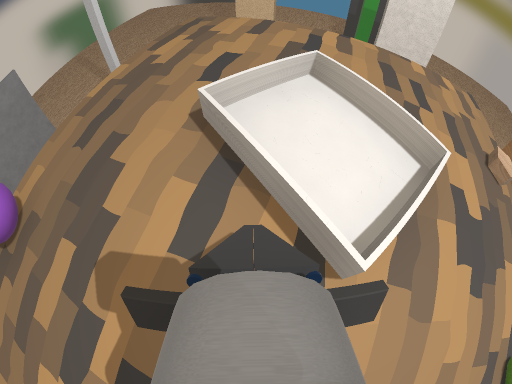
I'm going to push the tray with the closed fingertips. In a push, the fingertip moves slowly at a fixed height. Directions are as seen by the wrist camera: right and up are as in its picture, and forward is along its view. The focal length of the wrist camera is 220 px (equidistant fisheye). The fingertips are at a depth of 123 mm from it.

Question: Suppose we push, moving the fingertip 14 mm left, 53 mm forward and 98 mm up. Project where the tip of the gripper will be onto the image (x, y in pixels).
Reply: (237, 103)

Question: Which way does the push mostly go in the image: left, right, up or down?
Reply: up

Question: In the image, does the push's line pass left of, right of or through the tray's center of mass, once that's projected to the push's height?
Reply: Left of it

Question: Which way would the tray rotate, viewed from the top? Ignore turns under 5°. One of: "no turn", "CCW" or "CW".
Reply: CW
